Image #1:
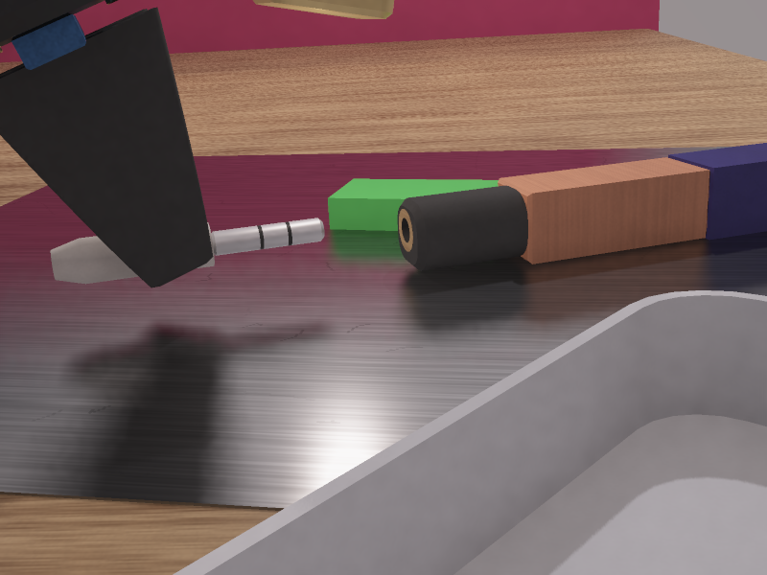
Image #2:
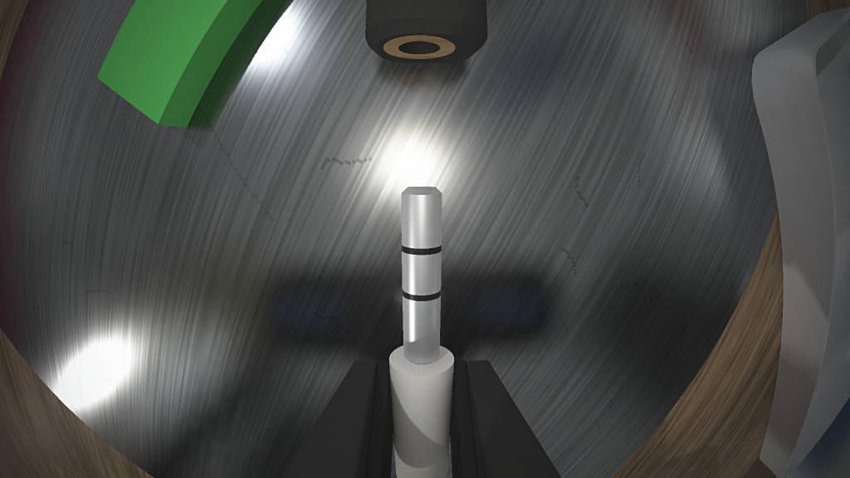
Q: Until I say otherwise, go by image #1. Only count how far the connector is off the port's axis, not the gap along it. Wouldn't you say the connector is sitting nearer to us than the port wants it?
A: Yes
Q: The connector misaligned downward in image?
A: No
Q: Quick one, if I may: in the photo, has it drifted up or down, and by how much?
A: Up, 3 mm
